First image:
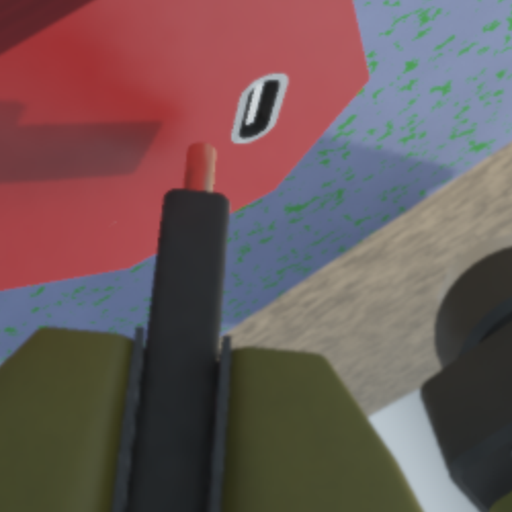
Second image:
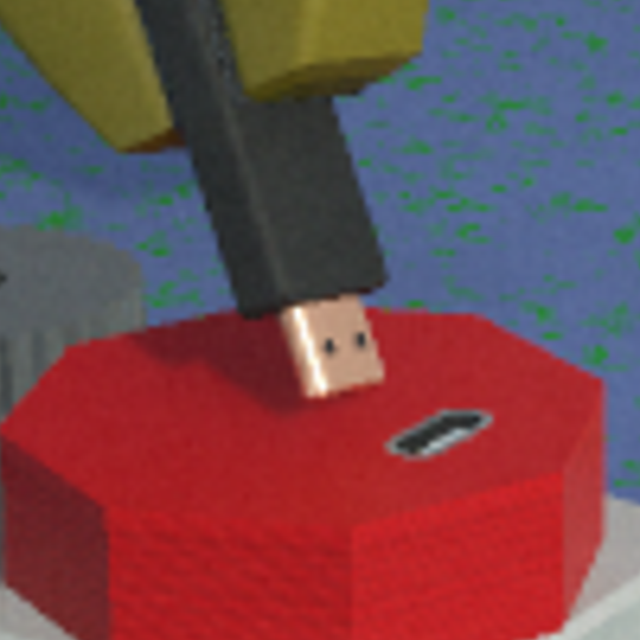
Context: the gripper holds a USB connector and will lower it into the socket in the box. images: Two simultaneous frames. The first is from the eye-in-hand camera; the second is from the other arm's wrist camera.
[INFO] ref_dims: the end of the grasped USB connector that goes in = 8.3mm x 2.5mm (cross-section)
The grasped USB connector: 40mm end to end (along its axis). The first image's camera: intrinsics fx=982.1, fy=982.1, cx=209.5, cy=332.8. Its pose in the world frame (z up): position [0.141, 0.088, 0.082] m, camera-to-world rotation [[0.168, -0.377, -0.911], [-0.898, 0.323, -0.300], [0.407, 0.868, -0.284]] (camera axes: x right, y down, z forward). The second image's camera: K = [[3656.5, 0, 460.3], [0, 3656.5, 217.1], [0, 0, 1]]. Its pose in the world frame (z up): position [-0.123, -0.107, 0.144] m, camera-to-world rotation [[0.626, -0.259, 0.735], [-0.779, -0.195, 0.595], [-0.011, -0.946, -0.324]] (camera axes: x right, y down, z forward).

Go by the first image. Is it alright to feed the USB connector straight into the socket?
No. Tilt the USB connector's rear end 23 degrees right and 21 degrees away from the camera, pivoting on its tip. Move the USB connector 7.1 mm right. Then push it straight in.

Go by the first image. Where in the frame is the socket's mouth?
[258, 109]

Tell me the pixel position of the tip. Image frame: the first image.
[199, 172]

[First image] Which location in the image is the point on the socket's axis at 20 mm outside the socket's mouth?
[360, 305]

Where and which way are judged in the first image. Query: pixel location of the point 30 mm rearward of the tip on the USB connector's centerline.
[168, 491]

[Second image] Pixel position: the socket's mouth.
[439, 433]

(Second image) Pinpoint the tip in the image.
[346, 392]

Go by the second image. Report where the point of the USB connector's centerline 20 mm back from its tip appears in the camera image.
[265, 137]

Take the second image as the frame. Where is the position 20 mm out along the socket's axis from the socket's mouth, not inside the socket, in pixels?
[435, 176]

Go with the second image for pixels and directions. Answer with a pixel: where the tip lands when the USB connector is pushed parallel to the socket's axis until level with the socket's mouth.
[346, 425]

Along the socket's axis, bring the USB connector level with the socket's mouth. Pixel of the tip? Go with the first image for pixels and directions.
[187, 147]

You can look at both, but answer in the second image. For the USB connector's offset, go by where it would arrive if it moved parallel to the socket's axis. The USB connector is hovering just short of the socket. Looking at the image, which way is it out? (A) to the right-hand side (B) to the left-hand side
B

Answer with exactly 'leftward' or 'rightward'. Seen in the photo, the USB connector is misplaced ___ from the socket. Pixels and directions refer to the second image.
leftward
